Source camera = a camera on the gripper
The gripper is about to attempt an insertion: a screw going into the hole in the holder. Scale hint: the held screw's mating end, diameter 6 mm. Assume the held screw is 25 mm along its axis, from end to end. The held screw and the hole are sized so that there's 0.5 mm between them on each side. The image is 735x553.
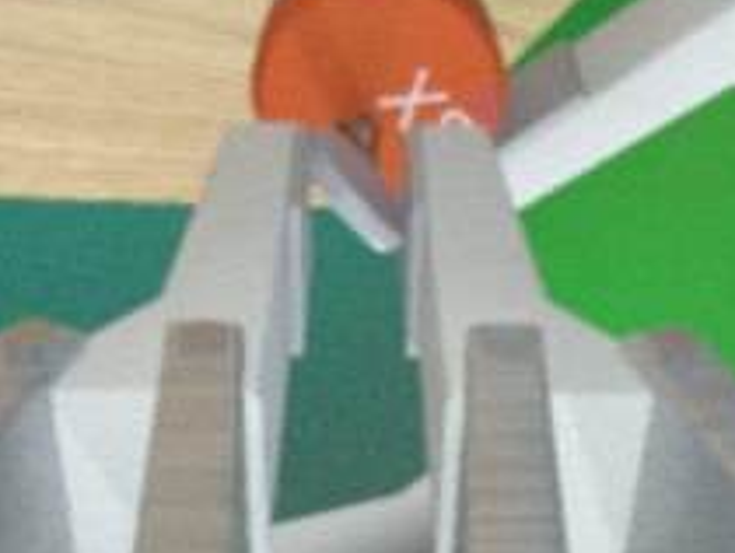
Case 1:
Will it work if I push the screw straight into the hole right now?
Yes. It's lined up and straight, so push it straight in.

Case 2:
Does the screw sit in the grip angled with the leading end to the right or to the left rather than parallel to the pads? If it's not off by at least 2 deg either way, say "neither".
neither
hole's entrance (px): (357, 133)
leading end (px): (358, 132)
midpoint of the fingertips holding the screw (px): (356, 194)
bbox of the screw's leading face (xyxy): [339, 114, 377, 149]
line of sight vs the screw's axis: 25 deg
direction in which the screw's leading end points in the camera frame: [-0.02, -0.46, 0.89]
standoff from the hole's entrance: 0 mm
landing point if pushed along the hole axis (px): (358, 131)
